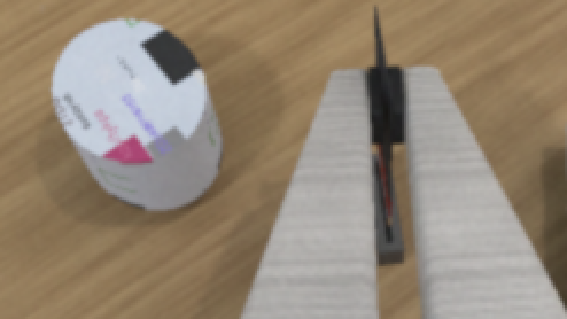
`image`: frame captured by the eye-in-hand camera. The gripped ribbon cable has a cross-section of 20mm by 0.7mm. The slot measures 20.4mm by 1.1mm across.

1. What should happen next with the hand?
It's lined up and straight, so slide it straight in.
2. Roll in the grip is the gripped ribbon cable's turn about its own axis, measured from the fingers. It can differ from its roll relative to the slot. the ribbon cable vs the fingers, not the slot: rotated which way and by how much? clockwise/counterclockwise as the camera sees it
counterclockwise, 5°
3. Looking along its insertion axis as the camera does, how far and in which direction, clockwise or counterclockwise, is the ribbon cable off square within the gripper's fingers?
It's 5° counterclockwise off square in the fingers.
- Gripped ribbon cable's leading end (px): [383, 183]
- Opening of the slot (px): [383, 200]
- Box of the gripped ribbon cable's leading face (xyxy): [376, 144, 391, 224]
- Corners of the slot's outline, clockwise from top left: [375, 161], [380, 160], [392, 241], [387, 242]
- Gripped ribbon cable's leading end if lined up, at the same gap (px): [383, 183]
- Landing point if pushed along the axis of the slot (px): [383, 199]
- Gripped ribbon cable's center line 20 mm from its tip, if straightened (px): [383, 131]
